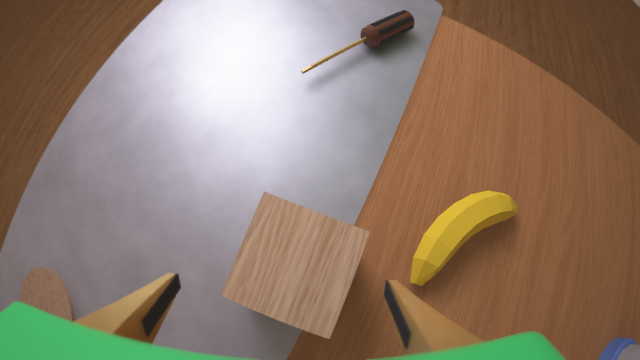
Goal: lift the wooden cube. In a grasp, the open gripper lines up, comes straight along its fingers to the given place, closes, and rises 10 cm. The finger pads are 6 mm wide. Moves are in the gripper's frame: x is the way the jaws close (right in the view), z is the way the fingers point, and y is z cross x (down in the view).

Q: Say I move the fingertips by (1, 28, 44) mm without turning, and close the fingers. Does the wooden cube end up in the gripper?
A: Yes
